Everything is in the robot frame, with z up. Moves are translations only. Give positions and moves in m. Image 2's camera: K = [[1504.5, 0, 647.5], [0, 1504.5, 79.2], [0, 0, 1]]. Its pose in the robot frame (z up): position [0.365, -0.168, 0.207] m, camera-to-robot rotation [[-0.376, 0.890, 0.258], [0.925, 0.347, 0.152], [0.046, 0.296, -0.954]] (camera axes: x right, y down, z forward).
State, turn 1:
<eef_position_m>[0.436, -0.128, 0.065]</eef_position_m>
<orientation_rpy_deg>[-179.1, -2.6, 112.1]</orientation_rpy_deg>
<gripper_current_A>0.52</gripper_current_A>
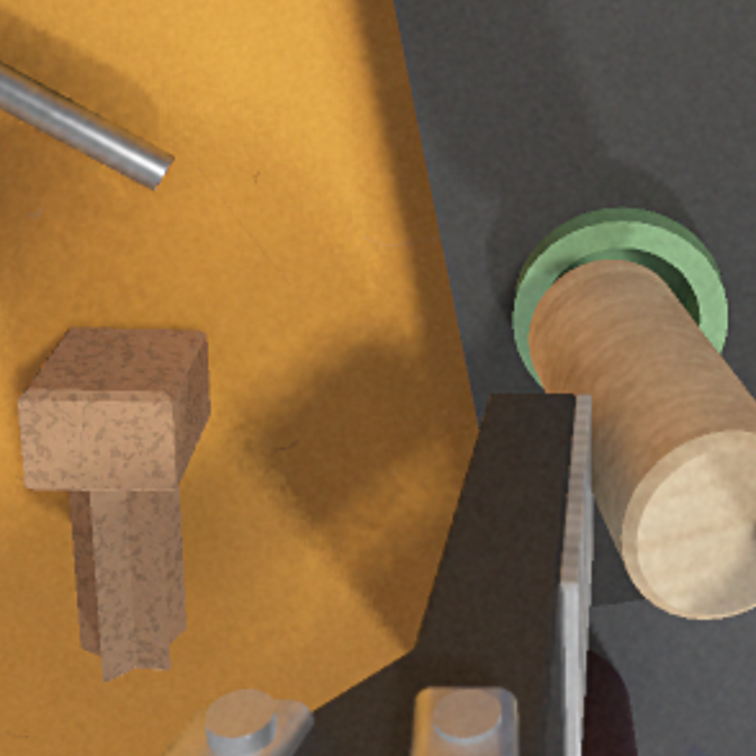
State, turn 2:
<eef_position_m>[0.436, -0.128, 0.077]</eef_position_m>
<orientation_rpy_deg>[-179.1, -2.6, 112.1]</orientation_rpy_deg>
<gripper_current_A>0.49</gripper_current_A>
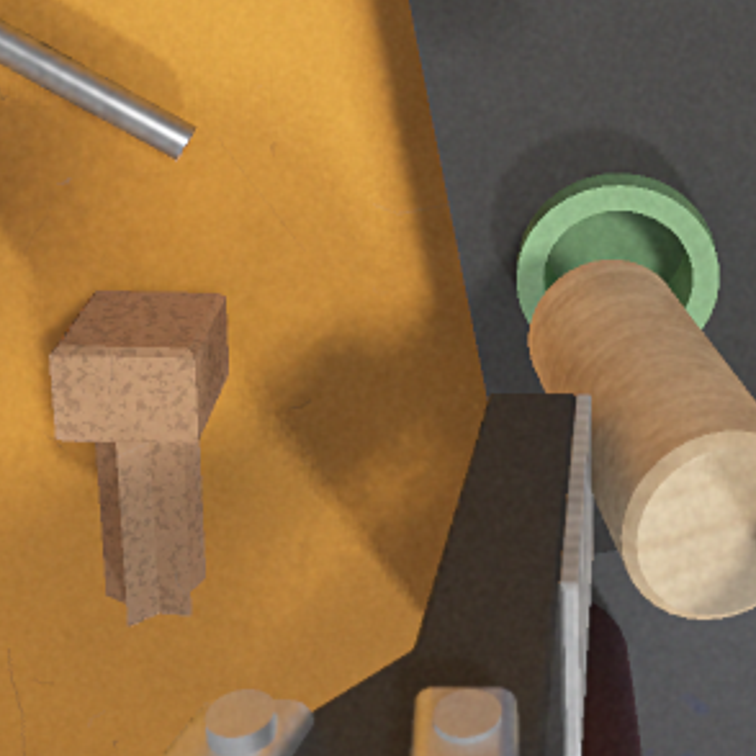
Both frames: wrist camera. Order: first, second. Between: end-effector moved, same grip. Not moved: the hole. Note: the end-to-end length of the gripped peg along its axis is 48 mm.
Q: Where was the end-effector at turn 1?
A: [0.436, -0.128, 0.065]

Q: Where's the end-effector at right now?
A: [0.436, -0.128, 0.077]

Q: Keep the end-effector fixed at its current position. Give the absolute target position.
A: [0.436, -0.128, 0.077]
